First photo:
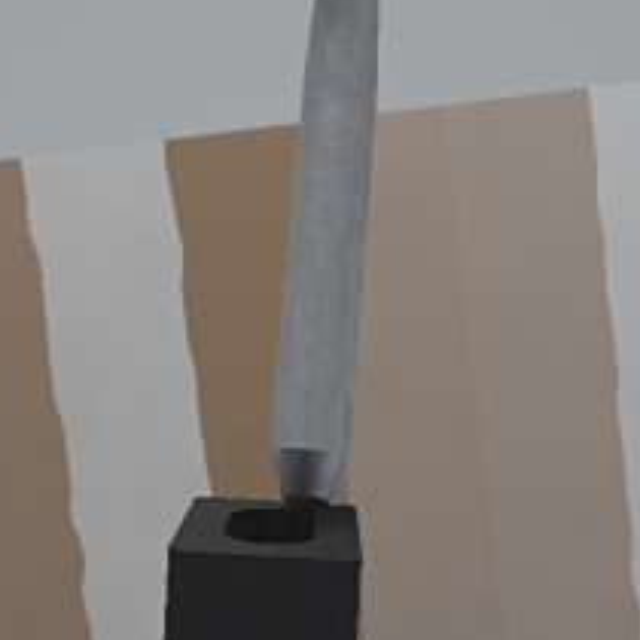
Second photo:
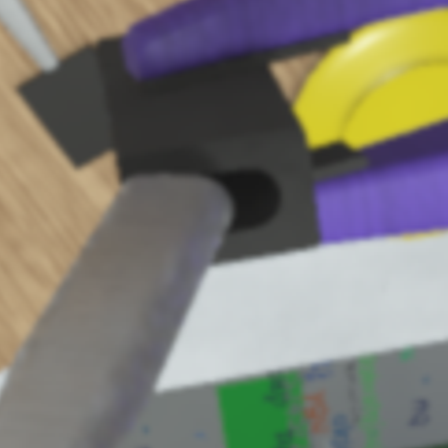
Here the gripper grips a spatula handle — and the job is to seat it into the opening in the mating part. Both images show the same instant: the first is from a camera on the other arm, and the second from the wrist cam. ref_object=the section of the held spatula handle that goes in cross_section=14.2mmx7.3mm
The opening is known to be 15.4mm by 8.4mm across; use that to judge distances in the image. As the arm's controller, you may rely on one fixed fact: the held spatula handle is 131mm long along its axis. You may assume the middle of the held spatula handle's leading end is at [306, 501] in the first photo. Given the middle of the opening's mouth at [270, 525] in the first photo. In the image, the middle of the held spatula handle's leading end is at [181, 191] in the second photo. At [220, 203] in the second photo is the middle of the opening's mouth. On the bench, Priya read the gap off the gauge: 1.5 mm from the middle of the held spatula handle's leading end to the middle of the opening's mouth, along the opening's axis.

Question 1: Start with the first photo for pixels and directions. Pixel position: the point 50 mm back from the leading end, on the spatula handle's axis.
[345, 41]
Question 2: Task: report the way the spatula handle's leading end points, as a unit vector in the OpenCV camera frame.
[-0.08, 0.97, -0.24]
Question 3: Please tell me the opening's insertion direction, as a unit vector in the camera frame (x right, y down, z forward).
[-0.06, 0.99, 0.08]
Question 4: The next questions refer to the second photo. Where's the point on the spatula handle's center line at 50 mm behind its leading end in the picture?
[66, 405]
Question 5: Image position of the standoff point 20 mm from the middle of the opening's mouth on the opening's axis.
[245, 274]
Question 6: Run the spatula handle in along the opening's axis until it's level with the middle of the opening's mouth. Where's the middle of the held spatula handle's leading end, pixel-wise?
[179, 186]
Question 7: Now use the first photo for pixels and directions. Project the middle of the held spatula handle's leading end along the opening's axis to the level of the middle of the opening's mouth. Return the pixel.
[305, 516]
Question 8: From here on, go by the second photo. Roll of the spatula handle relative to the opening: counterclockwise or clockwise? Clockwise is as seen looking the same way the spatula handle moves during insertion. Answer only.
Clockwise
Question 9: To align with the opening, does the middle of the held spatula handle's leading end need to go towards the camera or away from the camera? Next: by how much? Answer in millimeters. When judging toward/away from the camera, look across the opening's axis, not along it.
Away, 4 mm
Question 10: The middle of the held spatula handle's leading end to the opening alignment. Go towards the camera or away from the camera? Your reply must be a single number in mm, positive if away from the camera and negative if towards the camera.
4
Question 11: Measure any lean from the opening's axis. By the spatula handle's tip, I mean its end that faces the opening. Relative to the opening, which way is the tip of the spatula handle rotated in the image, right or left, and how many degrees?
Right, 18 degrees
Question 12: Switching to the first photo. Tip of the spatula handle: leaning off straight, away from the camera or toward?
Toward
